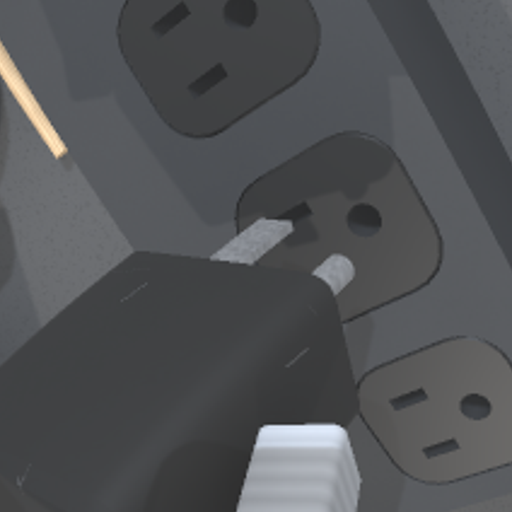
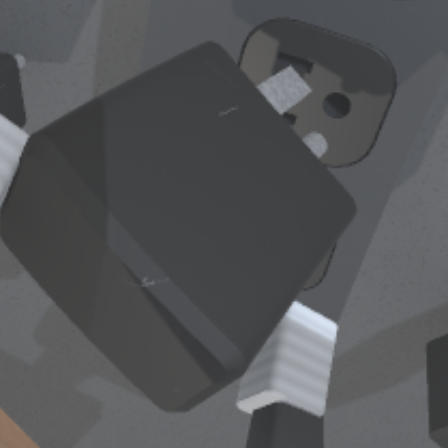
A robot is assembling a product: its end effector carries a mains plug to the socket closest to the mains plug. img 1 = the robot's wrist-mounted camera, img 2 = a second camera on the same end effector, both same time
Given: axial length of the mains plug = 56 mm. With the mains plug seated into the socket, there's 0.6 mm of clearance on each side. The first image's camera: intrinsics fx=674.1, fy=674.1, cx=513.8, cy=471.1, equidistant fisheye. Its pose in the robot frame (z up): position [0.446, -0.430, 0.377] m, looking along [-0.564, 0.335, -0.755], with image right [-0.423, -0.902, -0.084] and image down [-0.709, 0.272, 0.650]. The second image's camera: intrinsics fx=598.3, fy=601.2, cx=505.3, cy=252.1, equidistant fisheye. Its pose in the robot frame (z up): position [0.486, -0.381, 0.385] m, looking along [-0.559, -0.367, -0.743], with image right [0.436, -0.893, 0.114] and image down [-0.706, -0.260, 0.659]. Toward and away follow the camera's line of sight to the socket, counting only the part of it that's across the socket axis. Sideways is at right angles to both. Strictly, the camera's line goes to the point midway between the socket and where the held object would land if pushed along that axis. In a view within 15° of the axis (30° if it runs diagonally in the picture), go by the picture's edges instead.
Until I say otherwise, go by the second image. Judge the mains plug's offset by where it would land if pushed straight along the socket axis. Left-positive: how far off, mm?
0.9 mm
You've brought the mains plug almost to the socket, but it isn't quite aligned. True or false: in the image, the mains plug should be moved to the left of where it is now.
False
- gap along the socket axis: 9.8 mm
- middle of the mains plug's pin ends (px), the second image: [297, 120]
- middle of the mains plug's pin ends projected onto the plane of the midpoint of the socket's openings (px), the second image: [305, 96]
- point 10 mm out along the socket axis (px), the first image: [315, 258]
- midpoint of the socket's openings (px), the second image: [309, 97]
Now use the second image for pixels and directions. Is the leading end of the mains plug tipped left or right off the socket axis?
right
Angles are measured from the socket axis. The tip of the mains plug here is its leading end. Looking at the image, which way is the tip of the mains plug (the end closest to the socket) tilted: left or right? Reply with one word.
right
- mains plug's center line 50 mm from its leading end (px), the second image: [128, 267]
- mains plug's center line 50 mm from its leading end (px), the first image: [82, 493]
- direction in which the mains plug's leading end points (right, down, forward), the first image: [0.37, -0.70, 0.62]
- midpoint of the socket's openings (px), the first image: [335, 235]
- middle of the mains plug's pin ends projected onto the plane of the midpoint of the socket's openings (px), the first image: [331, 238]
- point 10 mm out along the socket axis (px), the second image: [301, 120]
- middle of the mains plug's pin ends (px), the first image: [311, 261]
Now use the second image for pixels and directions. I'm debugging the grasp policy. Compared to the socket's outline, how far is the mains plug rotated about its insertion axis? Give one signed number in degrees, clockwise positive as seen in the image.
26°
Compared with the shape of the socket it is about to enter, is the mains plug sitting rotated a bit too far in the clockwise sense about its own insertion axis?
Yes
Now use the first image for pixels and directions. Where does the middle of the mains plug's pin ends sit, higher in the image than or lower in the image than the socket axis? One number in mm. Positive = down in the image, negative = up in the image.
0.5
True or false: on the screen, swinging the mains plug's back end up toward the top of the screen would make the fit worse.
False
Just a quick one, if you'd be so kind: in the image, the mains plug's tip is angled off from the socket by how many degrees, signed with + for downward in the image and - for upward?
-7°
